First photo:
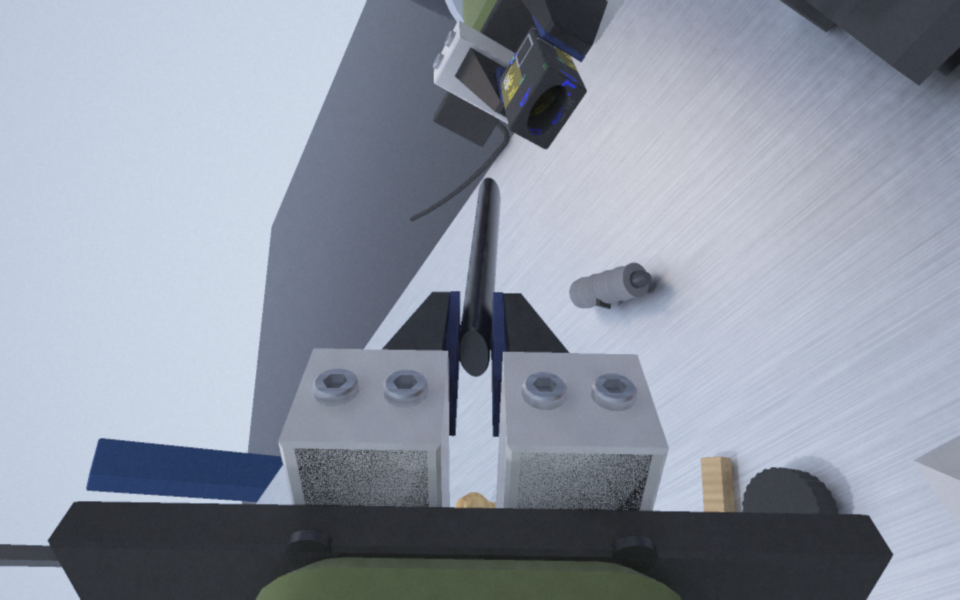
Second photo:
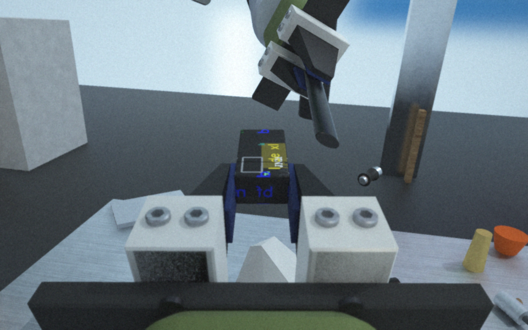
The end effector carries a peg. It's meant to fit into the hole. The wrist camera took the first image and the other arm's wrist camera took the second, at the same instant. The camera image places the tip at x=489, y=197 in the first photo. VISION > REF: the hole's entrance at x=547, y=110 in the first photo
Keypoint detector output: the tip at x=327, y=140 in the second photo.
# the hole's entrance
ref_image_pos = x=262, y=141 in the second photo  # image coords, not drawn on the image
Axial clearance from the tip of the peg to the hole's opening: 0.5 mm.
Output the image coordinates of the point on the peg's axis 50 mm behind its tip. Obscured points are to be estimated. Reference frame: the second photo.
x=314, y=85
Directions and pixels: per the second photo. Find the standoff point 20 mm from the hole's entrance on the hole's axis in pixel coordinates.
x=262, y=120
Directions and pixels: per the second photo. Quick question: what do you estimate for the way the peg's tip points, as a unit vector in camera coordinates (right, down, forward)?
[-0.01, 0.63, -0.78]
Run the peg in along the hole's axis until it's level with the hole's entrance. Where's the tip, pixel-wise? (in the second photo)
x=327, y=141
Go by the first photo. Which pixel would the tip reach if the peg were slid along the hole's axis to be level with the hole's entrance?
x=489, y=196
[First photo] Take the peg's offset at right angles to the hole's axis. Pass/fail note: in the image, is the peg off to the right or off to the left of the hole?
Off to the left
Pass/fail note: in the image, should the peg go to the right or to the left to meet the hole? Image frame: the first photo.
To the right
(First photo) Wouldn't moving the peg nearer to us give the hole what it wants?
Yes
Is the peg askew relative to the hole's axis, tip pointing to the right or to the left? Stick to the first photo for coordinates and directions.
right
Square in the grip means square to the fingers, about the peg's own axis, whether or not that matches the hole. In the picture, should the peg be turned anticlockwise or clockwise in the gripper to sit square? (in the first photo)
clockwise
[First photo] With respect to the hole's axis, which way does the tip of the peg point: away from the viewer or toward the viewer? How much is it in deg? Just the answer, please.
away, 4°
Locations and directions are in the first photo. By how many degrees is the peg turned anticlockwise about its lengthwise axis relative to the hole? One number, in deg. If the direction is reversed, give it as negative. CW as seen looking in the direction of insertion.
34
